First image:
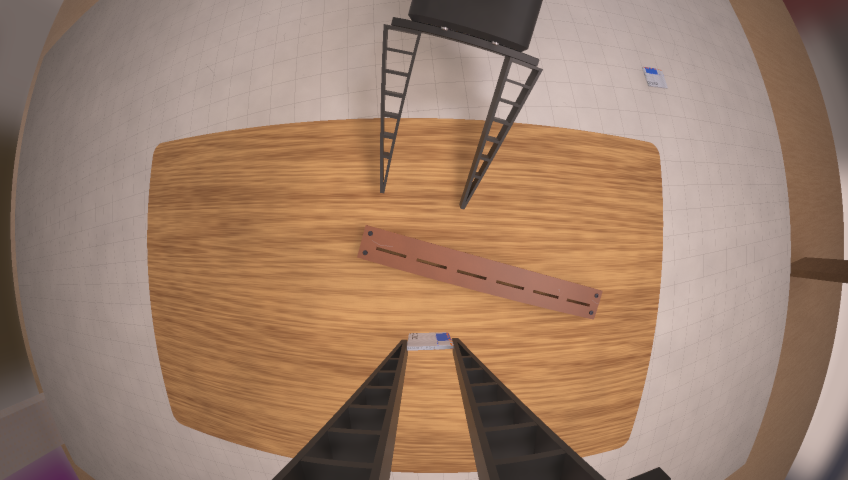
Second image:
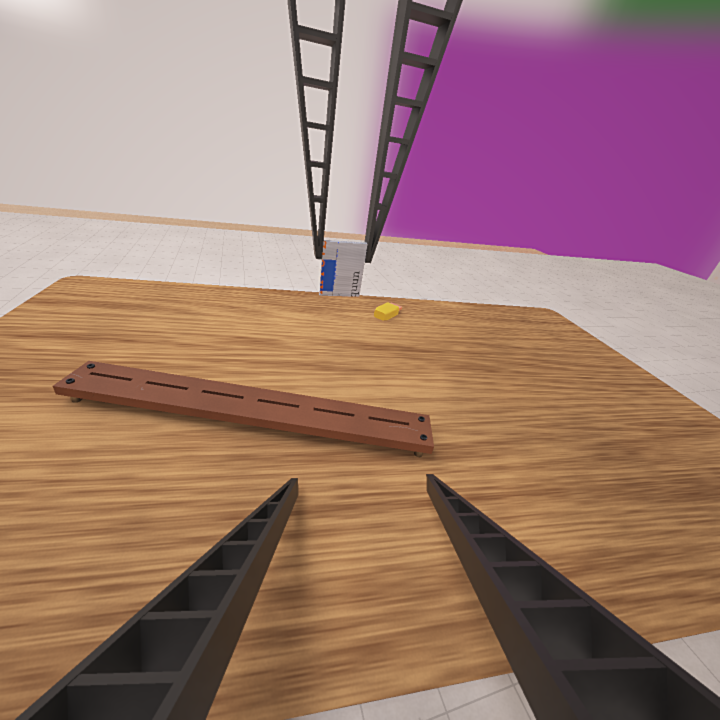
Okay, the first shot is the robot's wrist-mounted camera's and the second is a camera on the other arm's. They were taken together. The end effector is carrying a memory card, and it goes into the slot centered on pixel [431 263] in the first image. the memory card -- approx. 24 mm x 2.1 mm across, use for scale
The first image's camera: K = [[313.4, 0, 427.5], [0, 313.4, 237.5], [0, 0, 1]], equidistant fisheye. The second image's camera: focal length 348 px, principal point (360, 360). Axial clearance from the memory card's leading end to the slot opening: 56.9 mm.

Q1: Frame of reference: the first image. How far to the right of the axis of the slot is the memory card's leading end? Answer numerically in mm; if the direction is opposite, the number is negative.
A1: -2.6
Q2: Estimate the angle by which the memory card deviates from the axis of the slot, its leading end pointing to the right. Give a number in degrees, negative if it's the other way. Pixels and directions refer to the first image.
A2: -1
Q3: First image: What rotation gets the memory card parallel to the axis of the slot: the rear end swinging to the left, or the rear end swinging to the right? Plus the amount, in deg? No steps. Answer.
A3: Left, 1°
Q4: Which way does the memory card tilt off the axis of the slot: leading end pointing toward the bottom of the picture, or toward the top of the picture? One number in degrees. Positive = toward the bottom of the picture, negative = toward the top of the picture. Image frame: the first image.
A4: +5
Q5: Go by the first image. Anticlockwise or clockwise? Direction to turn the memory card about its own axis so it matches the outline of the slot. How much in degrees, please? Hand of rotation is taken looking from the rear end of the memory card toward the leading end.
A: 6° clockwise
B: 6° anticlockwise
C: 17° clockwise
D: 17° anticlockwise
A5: C
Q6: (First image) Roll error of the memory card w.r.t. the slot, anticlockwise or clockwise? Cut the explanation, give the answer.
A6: Anticlockwise
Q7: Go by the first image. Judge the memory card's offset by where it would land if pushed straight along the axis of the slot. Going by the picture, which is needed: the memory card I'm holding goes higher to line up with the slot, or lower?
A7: higher
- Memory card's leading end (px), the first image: (428, 334)
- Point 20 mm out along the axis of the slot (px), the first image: (432, 266)
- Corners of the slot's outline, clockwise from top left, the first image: (417, 258), (447, 266), (446, 269), (416, 261)
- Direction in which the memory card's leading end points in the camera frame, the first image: [-0.03, 0.08, 1.00]
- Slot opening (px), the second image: (333, 412)
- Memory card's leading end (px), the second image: (339, 295)
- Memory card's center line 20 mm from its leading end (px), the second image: (343, 263)
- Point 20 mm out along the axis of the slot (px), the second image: (337, 384)
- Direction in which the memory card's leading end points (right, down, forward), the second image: [-0.14, 0.79, 0.60]
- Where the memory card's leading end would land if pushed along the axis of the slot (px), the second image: (329, 374)
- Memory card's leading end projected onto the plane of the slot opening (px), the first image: (428, 311)
